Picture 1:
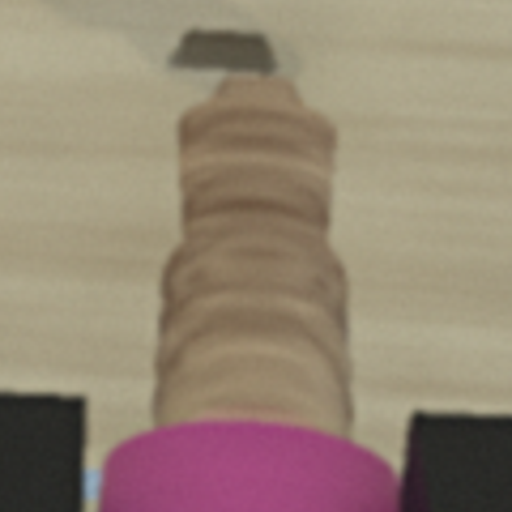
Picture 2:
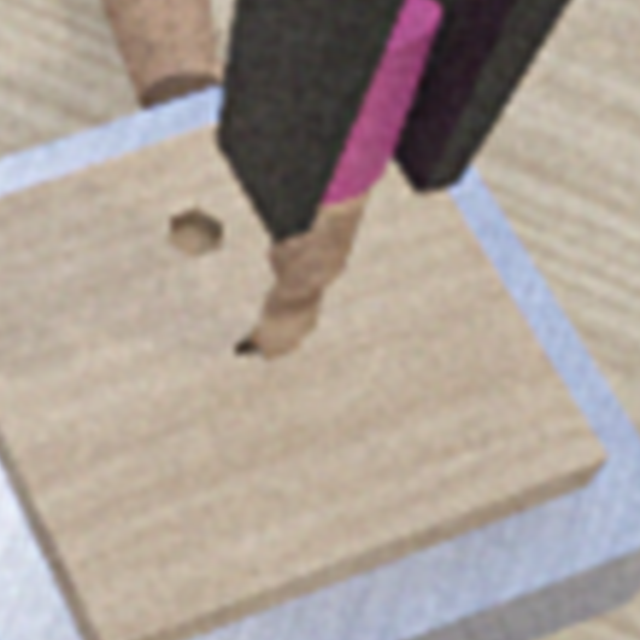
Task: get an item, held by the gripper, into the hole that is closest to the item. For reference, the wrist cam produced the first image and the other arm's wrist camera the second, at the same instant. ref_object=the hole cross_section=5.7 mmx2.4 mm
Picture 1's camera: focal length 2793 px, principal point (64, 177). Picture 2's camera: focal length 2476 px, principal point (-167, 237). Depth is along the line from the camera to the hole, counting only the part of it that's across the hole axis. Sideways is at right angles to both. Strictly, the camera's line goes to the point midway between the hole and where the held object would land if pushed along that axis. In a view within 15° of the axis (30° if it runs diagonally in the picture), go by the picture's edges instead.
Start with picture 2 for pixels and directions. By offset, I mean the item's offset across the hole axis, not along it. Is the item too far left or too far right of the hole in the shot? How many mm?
Right, 2.7 mm
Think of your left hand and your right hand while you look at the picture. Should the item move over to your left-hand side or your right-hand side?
It should move over to the left-hand side.
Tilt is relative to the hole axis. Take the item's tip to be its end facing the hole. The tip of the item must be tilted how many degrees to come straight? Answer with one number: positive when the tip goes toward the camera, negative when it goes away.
-2°
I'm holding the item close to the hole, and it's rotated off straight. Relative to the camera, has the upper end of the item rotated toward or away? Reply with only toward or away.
away
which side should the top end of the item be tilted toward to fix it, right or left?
right
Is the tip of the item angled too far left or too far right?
Too far right
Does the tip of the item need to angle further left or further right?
Further left
